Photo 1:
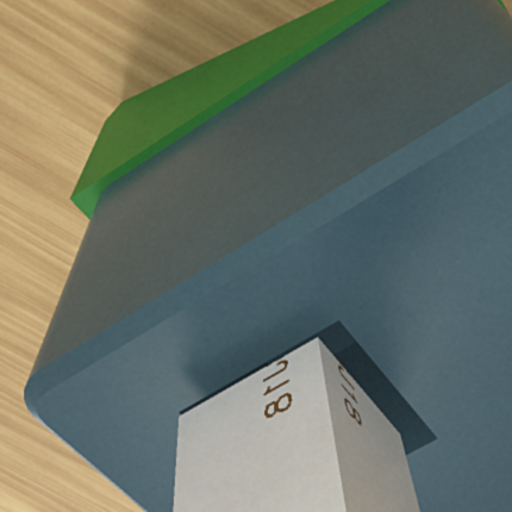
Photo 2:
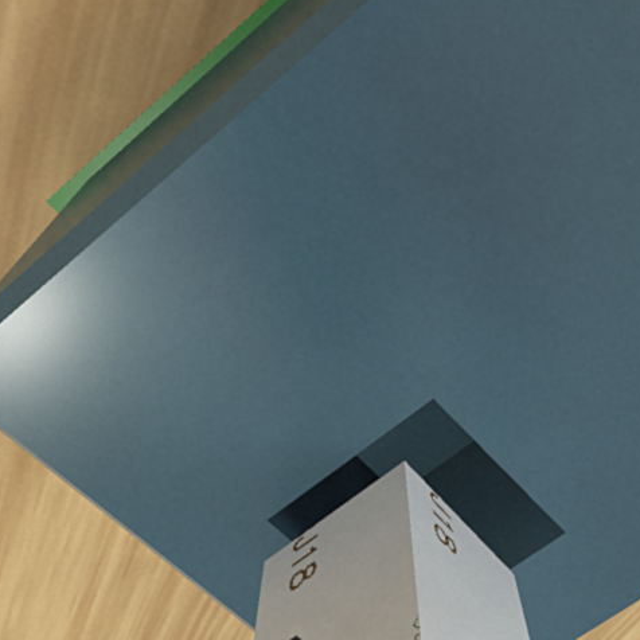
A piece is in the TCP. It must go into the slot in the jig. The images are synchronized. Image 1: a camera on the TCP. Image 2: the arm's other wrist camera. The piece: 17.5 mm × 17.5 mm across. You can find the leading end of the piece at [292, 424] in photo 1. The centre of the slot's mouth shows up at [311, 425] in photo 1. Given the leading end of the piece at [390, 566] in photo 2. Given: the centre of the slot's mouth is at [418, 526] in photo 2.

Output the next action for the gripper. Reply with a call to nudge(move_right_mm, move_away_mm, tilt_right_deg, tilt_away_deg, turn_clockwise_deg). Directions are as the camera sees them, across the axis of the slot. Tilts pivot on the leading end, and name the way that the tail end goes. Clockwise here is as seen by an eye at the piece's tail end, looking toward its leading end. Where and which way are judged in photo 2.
nudge(3.0, -2.4, -1, 3, -1)
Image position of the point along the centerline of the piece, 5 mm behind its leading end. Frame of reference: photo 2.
[392, 601]
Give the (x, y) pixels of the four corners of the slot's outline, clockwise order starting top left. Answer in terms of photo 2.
[266, 520], [433, 398], [565, 532], [405, 638]
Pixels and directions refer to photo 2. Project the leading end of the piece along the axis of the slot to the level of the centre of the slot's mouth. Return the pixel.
[390, 547]
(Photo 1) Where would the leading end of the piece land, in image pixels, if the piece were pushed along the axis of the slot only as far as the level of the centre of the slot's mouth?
[292, 406]
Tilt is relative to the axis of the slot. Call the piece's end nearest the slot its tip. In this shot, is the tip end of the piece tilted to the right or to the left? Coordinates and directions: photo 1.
It's tilted to the left.
